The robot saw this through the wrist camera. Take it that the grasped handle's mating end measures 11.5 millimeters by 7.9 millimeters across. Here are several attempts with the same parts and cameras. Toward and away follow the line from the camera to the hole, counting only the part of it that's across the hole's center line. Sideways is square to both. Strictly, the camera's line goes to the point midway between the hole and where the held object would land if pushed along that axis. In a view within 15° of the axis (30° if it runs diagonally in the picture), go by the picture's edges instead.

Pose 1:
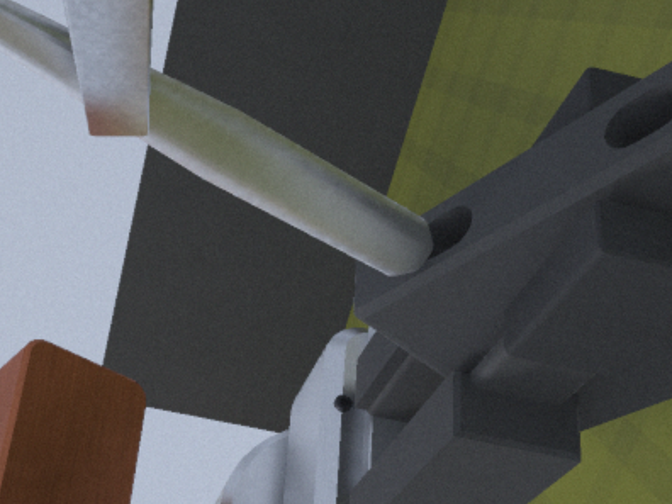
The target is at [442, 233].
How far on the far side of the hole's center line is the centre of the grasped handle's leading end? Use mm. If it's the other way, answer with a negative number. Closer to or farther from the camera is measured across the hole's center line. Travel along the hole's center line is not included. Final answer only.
0.7
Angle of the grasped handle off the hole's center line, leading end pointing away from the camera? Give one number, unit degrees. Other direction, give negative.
7.0
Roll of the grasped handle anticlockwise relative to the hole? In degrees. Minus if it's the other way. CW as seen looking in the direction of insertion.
32.0
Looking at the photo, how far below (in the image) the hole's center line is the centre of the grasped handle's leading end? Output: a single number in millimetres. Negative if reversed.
5.4
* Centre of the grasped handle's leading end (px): [418, 254]
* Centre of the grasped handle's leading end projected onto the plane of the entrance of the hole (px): [421, 256]

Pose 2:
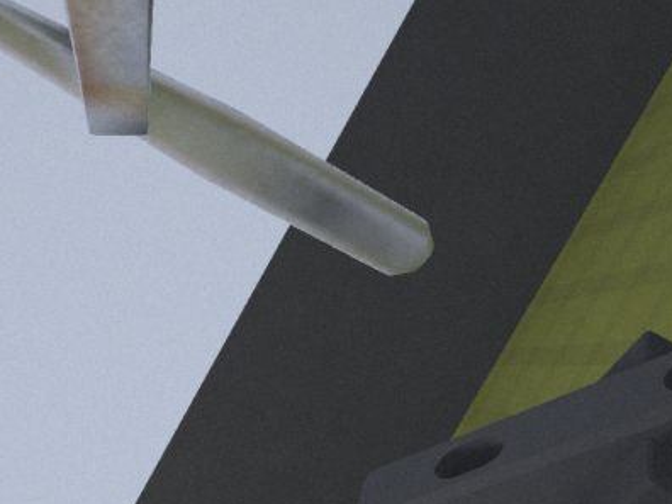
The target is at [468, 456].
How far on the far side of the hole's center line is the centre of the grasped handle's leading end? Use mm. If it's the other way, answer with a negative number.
31.7
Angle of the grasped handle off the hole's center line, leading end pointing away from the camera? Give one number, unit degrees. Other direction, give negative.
27.3
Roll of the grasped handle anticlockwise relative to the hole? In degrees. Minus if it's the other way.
15.8
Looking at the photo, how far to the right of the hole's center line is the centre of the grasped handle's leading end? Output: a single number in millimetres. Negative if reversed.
11.4
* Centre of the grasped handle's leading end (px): [418, 254]
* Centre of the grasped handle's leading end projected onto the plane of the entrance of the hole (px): [482, 354]

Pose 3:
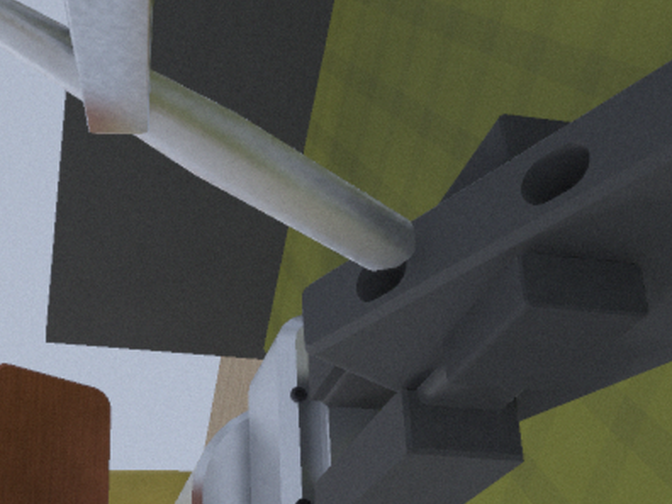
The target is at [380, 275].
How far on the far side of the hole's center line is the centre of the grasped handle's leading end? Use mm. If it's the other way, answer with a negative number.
-4.8
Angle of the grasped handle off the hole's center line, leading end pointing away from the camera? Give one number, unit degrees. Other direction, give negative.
3.8
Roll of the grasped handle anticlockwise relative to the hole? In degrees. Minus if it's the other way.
8.5
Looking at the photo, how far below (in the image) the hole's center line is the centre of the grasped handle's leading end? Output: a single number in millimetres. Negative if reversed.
-5.5
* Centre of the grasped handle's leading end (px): [400, 252]
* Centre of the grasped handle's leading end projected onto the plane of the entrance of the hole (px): [410, 257]
